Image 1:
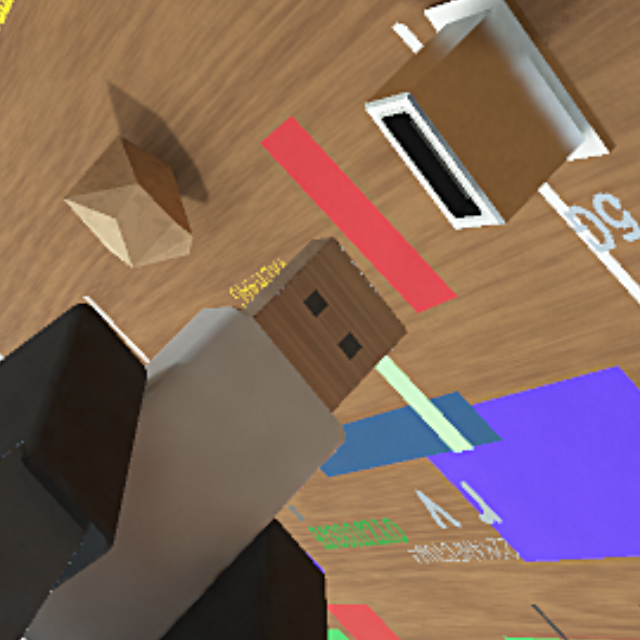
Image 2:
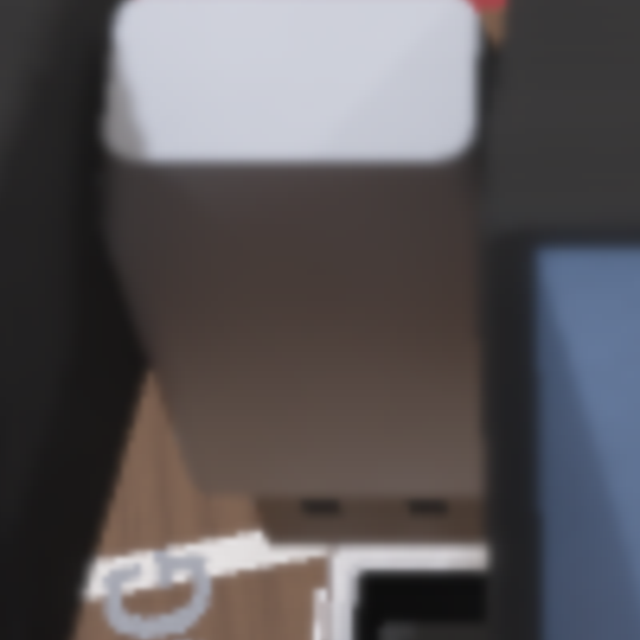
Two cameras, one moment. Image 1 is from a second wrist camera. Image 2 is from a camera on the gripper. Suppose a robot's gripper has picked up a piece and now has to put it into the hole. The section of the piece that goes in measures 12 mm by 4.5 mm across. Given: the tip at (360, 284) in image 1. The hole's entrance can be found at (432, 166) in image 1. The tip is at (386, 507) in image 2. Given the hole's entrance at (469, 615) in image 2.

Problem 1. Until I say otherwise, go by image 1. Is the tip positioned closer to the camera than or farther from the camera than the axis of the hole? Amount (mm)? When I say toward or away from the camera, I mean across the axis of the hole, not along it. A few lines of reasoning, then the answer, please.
Image 1: tip at (360, 284), hole at (432, 166)
Image 2: tip at (386, 507), hole at (469, 615)
Let g be the gap along the axis, d the offset away from image 1's camera, and s the offset to the right in image 1
s ≈ 3.1 mm
In image 1 it looks 12.6 mm out along the axis: 0.89 g + 0.46 d - 0.01 s = 12.6
In image 2 it looks 6.1 mm out along the axis: 0.35 g + 0.93 d - 0.11 s = 6.1
Solving: g = 13.2 mm, d = 2.0 mm
So: Farther, 2.0 mm

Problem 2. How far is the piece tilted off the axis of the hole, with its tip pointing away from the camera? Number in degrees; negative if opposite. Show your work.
If it were straight, the piece would be seen about 67° from end-on
It's seen about 67° from end-on
Its back end leans 67 - 67 = 0°
So: 0

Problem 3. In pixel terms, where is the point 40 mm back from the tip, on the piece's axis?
(65, 589)

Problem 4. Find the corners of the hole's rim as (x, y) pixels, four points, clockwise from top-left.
(379, 117), (407, 110), (484, 214), (455, 218)

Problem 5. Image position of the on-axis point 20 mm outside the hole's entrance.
(295, 305)

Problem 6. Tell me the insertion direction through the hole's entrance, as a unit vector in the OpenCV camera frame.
[0.66, -0.69, 0.31]

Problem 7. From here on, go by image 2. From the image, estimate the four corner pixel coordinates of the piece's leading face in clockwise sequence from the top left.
(272, 466), (504, 466), (502, 549), (266, 549)

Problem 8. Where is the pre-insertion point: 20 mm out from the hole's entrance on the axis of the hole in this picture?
(445, 474)

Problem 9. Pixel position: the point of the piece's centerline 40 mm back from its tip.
(307, 143)

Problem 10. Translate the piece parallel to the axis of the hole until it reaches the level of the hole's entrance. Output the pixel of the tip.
(405, 598)

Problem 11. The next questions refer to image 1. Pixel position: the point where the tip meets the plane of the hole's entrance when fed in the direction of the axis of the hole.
(447, 195)

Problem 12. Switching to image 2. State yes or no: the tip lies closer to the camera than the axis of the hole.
No

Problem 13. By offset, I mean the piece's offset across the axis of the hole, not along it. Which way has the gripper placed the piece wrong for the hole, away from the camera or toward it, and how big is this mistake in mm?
Away from the camera, 1.7 mm.
